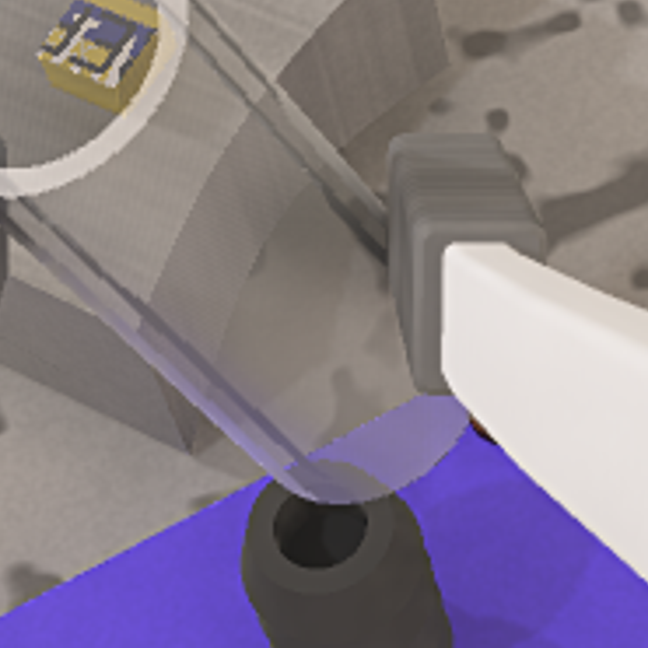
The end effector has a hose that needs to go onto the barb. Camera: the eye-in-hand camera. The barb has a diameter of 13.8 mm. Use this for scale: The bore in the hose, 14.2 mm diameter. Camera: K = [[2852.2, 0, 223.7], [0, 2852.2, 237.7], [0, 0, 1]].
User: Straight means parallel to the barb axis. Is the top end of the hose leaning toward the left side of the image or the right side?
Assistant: Left side

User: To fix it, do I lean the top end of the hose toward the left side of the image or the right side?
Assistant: Right side

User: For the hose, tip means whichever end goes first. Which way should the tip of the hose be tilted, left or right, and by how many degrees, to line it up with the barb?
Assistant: Left, 16 degrees

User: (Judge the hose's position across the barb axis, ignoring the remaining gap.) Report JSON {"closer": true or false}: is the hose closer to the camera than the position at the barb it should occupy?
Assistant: {"closer": false}

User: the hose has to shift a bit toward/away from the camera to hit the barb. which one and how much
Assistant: toward, 1 mm

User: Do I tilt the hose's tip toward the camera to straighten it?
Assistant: No.

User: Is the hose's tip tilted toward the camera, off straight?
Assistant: Yes.

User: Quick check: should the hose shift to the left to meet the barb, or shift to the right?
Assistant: It should shift to the left.

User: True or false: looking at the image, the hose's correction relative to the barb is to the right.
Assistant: False
